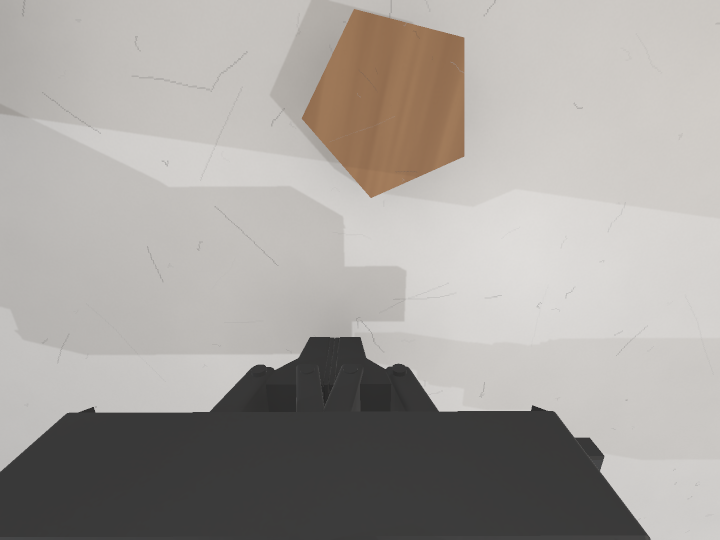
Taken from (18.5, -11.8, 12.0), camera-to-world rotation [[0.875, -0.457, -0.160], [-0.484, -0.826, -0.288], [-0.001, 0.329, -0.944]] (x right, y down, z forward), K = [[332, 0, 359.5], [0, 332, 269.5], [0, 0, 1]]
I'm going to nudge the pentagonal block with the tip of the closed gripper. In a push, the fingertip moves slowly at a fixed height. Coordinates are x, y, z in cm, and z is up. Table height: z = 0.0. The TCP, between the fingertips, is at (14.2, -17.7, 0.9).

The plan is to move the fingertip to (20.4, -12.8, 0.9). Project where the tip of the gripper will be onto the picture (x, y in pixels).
(428, 152)

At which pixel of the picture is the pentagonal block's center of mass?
(388, 112)

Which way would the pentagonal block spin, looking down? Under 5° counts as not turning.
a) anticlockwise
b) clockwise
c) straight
a
